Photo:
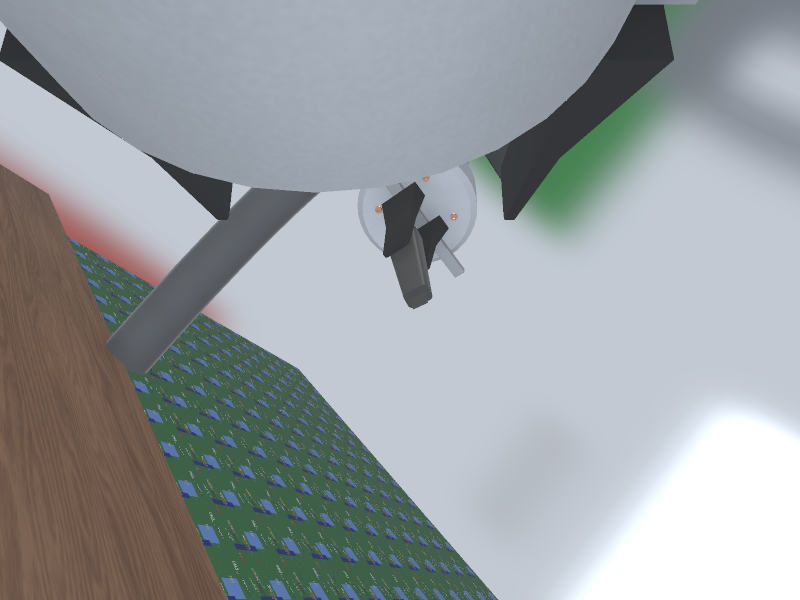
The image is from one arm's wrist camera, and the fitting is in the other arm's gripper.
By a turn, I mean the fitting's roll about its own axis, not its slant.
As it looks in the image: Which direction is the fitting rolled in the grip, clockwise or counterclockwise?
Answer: Clockwise
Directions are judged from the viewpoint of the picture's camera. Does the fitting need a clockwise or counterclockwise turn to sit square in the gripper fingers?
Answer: Counterclockwise
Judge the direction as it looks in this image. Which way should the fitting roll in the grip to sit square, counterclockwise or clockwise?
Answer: Counterclockwise
